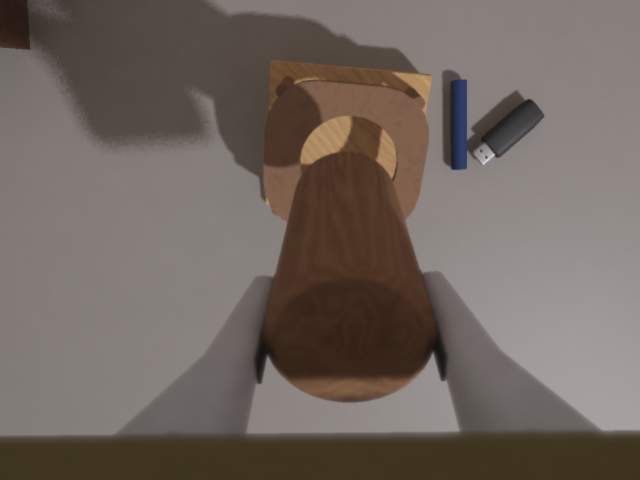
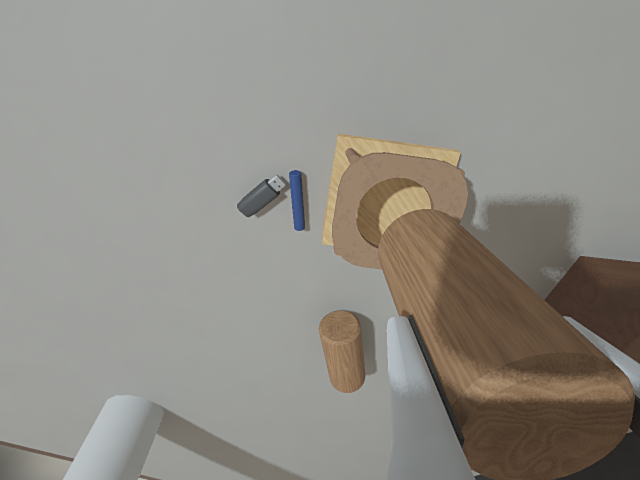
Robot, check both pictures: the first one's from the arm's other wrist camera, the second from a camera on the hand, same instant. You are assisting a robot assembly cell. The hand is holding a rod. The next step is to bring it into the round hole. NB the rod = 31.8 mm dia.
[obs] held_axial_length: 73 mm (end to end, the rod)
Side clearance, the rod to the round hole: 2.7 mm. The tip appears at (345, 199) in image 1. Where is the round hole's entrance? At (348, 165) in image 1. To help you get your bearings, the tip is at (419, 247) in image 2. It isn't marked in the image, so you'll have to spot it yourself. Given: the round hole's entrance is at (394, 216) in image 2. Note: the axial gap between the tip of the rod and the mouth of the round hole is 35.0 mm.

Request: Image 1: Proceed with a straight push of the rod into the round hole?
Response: Yes. It's lined up and straight, so slide it straight in.

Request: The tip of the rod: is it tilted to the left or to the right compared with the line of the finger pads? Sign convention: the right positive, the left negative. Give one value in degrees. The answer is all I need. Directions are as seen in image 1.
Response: 0
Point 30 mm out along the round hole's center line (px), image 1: (349, 193)
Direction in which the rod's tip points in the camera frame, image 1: [0.03, -0.45, 0.89]
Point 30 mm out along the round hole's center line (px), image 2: (411, 242)
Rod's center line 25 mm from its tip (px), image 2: (442, 282)
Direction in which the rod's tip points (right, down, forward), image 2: [0.00, -0.41, 0.91]
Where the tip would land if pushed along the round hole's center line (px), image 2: (398, 215)
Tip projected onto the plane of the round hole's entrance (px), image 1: (344, 165)

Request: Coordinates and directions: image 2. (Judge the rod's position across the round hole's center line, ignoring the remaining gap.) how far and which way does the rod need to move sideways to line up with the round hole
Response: 1.6 mm left
